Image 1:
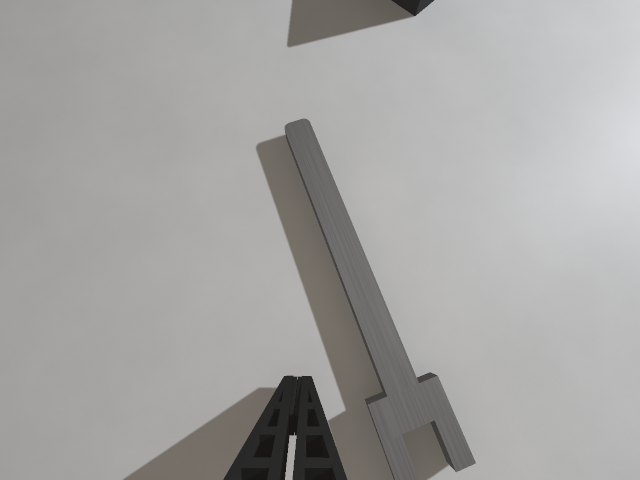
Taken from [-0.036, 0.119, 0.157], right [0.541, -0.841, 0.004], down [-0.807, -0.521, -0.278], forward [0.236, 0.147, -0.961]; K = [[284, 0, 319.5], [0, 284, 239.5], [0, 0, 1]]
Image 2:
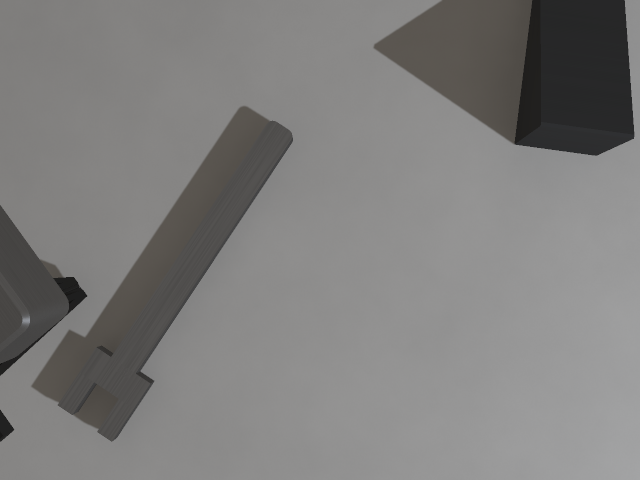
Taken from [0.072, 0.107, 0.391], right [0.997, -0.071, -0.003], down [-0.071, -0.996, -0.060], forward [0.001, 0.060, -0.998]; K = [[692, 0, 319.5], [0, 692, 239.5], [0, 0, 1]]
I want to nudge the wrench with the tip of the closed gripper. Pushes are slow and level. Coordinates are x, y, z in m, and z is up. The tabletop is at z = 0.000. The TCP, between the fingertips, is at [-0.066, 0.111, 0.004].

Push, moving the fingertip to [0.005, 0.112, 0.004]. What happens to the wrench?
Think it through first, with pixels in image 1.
The push goes from [298, 385] to [369, 263].
In image 1, it goes mostly up.
The center of mass is at [360, 287].
The push's line passes through the center of mass.
Pushing up, through the center of mass, slides it with almost no turn.
Answer: It slides along with almost no turn.
